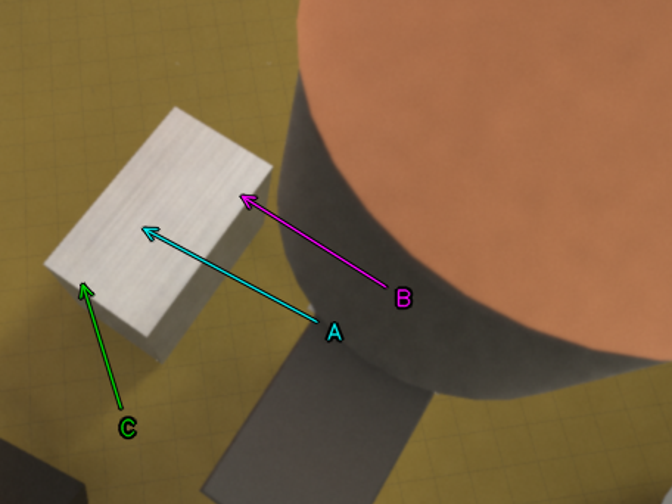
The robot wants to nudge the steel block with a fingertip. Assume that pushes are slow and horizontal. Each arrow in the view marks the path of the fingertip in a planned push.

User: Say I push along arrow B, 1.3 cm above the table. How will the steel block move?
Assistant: It slides, and turns counterclockwise by about 20° (seen from above).
